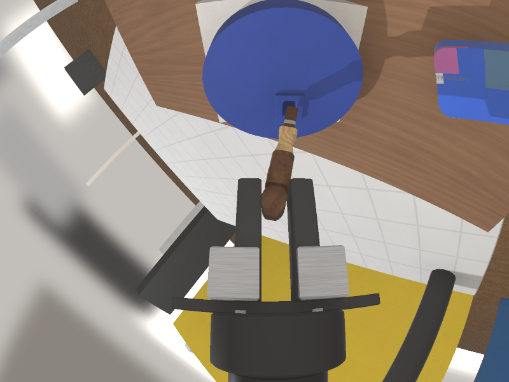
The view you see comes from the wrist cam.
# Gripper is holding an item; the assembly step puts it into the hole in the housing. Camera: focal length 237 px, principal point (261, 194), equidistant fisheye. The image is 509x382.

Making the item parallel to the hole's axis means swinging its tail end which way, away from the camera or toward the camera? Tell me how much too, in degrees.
Toward, 3°
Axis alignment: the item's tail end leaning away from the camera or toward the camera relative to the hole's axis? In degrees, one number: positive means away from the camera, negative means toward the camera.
3
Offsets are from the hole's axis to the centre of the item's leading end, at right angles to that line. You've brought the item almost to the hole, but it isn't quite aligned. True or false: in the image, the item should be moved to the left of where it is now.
True
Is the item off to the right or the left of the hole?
It's off to the right.
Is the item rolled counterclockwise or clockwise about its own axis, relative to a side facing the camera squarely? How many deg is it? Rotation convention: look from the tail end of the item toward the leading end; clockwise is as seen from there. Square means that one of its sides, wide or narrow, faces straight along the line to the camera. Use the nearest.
Counterclockwise, 2°
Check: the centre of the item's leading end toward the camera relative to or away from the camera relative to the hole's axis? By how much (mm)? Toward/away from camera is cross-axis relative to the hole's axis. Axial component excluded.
Toward, 2 mm
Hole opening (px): (289, 109)
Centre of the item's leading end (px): (292, 112)
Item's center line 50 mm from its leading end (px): (280, 170)
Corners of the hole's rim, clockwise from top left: (283, 101), (296, 101), (295, 116), (282, 116)
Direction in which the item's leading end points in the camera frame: [0.21, -0.89, 0.40]
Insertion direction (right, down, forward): [0.00, -0.87, 0.49]
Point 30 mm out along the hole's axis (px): (292, 137)
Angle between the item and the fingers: 13°
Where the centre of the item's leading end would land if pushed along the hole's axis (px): (291, 106)
